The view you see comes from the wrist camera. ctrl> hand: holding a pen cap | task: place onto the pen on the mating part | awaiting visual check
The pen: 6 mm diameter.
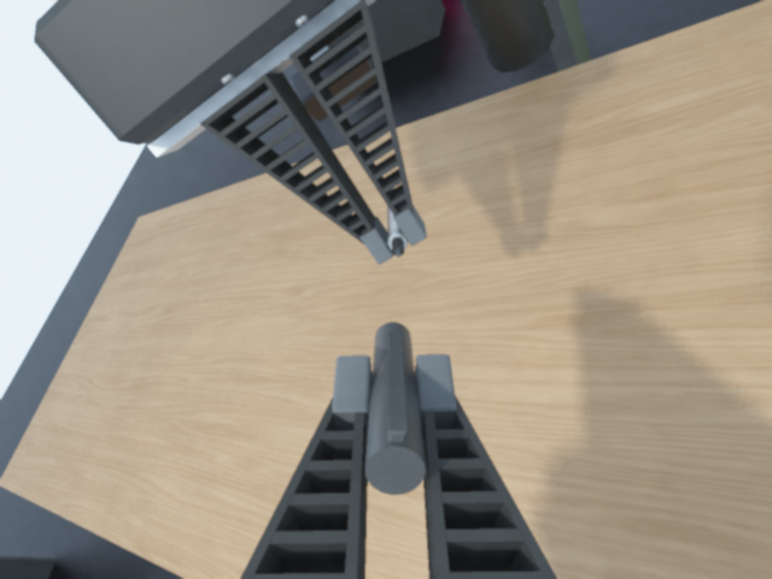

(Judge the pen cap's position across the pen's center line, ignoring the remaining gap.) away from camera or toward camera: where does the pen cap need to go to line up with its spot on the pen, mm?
away from camera, 1.8 mm

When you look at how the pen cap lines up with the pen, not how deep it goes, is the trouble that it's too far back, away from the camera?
No

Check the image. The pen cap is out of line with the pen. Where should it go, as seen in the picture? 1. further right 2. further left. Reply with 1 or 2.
1

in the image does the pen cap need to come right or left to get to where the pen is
right

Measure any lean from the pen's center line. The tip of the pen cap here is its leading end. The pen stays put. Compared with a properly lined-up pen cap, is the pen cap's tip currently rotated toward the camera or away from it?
The tip is rotated 10° away from the camera.

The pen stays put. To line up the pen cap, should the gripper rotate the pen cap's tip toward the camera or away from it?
Rotate the tip 10° toward the camera.

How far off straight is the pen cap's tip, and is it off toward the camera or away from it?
10°, away from the camera
